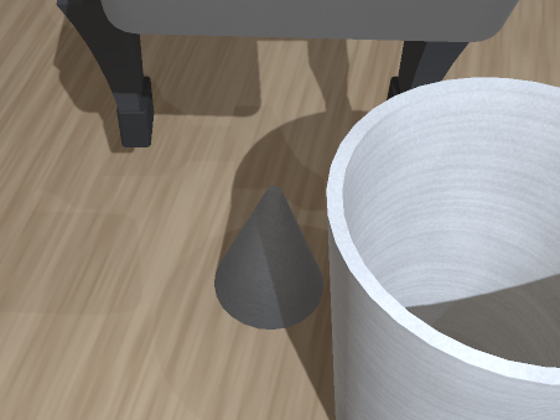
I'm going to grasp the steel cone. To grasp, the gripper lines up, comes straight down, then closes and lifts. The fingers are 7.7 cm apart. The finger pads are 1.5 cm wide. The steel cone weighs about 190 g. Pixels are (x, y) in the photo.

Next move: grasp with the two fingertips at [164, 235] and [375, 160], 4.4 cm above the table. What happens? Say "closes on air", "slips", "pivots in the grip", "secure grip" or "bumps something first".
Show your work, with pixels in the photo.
Way in: clear.
The fingers overlap it by 0.7 cm from their tips.
Width at the pads: 0.9 cm
Once gripped, the pads press on it about 20° from head-on.
Weight: about 190 g
Center of mass: [270, 259], 0.0 cm horizontally from the middle of where it's gripped
The pads can hold that.
Answer: secure grip
